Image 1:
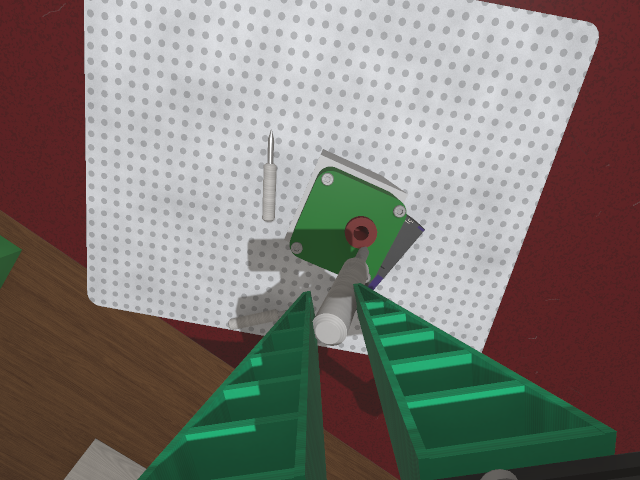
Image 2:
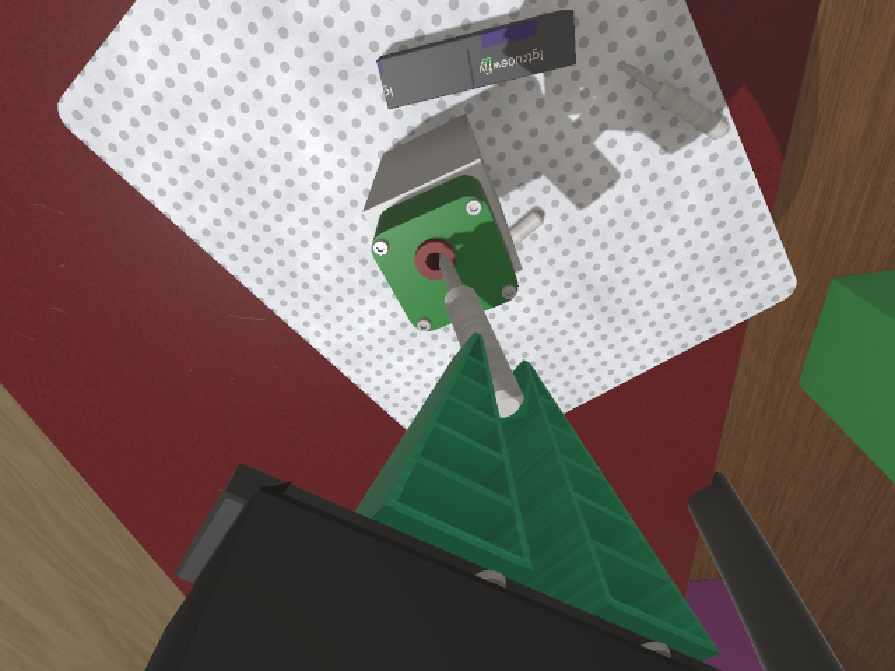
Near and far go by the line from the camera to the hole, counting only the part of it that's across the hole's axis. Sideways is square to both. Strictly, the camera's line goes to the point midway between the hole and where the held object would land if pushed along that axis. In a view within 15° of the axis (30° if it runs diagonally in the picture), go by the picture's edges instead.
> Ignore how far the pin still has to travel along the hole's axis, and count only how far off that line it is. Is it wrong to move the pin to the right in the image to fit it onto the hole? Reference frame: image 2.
Yes
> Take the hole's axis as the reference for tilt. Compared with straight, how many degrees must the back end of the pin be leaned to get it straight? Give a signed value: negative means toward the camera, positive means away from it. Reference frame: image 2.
-8.1°
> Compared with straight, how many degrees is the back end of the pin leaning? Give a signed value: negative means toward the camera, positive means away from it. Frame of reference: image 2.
+8.1°
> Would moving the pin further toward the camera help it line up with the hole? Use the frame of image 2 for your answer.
No
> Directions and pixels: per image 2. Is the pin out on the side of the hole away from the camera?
No
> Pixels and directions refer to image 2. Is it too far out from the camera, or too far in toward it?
Too far in toward the camera, 6.4 mm.
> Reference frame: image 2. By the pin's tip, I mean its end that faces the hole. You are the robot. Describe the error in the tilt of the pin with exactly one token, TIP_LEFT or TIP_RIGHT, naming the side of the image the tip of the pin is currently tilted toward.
TIP_LEFT
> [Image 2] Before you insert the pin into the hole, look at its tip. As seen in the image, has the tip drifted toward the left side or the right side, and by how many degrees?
The left side, 12.0 degrees
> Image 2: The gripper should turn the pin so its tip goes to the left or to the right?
So the tip goes to the right.
